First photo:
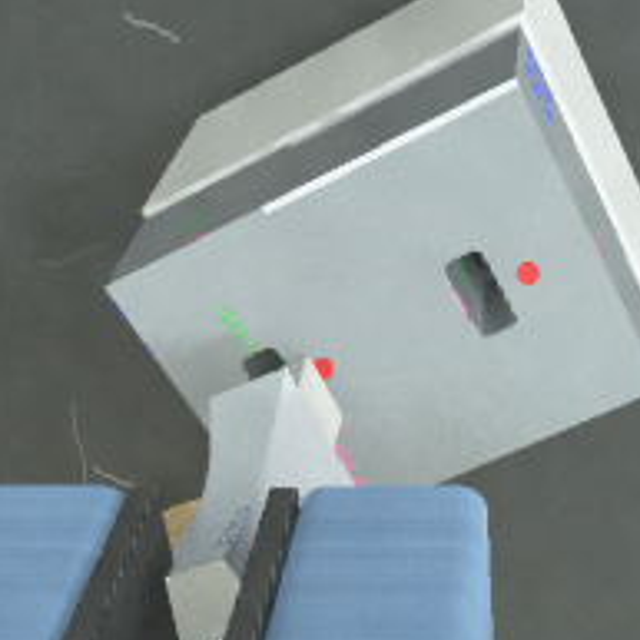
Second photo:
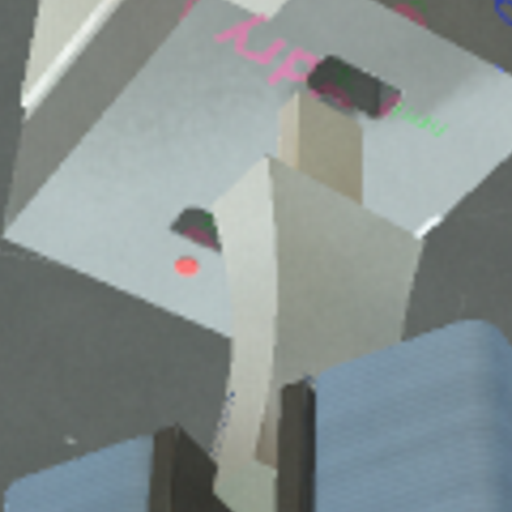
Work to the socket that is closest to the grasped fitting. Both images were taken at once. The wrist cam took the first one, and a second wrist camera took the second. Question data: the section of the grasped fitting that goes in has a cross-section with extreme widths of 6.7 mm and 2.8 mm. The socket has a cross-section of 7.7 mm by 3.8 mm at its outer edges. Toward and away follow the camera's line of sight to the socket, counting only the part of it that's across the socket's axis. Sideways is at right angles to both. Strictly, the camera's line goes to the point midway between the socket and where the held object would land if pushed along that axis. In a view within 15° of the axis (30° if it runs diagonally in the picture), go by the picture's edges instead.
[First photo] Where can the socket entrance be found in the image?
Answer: (279, 388)
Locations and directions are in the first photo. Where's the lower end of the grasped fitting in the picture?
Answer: (312, 390)
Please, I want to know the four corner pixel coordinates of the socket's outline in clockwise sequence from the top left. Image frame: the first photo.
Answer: (238, 362), (273, 346), (318, 414), (284, 429)
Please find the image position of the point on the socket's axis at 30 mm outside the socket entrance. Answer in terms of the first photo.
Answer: (217, 573)
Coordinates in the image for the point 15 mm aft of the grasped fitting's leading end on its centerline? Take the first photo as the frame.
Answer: (288, 475)
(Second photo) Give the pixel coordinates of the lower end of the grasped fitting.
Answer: (320, 116)
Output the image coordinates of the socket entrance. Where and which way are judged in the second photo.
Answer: (354, 88)
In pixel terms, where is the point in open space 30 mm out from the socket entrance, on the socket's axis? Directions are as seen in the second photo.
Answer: (355, 379)
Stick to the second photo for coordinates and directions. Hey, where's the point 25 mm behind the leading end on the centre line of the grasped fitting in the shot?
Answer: (317, 355)
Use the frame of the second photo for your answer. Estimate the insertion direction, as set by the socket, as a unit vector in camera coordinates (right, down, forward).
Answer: [0.00, -0.67, 0.74]
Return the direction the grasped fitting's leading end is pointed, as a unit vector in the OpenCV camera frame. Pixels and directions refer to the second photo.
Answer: [0.00, -0.67, 0.74]
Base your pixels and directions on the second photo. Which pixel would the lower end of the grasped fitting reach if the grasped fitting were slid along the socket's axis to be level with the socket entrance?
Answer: (321, 106)
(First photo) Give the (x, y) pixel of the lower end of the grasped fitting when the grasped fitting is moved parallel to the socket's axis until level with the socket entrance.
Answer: (314, 384)
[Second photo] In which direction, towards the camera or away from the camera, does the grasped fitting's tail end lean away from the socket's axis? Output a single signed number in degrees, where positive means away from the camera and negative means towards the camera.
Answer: 0
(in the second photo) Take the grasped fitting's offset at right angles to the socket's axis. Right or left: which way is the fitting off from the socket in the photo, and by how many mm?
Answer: Left, 2.7 mm
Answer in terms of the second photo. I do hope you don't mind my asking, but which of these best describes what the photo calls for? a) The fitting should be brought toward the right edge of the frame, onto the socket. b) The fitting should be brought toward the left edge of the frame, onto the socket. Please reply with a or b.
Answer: a
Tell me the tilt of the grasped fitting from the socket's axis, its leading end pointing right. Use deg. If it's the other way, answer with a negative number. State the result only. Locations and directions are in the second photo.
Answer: 0
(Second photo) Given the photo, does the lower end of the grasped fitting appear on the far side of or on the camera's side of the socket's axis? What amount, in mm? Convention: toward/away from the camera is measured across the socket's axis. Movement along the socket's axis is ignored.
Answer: Far side, 2.0 mm
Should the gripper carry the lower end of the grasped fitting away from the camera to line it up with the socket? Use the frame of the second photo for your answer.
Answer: No
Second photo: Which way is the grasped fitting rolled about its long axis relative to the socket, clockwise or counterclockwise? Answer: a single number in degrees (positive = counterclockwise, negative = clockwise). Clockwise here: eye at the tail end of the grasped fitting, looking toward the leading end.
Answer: -3
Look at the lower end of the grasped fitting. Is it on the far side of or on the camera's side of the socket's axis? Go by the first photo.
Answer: Camera's side
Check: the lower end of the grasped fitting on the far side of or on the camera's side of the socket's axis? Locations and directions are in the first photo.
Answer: Camera's side
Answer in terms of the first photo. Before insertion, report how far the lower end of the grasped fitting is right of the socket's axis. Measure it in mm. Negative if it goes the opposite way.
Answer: 3.0
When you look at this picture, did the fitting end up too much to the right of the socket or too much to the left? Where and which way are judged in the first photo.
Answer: right
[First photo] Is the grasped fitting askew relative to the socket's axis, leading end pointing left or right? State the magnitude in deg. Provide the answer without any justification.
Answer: 0 degrees
